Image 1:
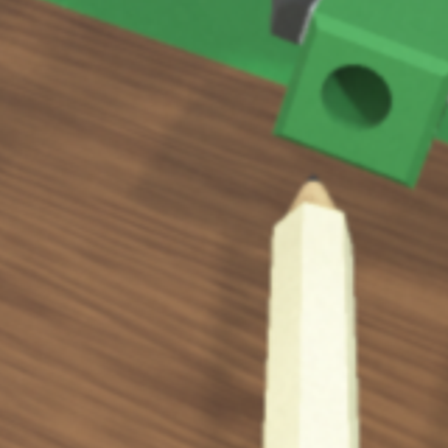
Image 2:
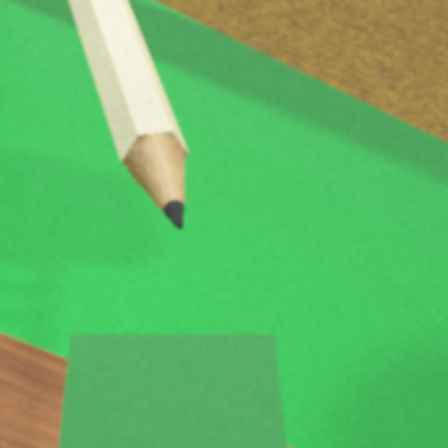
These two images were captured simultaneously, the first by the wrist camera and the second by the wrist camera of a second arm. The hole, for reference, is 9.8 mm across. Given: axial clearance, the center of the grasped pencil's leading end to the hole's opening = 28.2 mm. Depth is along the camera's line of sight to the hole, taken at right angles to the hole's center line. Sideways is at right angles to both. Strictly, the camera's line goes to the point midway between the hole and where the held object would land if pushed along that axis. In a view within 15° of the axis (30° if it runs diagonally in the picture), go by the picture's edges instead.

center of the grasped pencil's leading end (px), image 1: [313, 178]
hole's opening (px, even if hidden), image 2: [182, 395]
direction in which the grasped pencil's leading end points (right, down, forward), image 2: [0.22, 0.42, -0.88]
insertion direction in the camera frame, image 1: [0.23, -0.37, 0.90]
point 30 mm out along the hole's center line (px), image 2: [180, 231]
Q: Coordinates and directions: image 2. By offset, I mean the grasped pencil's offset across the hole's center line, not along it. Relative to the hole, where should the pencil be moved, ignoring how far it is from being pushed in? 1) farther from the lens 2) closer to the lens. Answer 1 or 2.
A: 1
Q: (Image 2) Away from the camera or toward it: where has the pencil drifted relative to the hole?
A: Toward it
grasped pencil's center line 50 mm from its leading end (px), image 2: [108, 27]
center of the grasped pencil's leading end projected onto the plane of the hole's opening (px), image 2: [181, 380]
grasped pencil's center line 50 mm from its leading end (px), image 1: [312, 413]
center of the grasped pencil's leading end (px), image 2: [180, 226]
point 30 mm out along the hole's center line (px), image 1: [304, 197]
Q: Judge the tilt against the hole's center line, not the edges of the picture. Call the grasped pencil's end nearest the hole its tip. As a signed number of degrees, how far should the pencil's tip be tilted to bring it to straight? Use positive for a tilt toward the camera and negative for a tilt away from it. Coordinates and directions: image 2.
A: +4°
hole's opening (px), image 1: [356, 97]
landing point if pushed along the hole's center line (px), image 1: [361, 86]
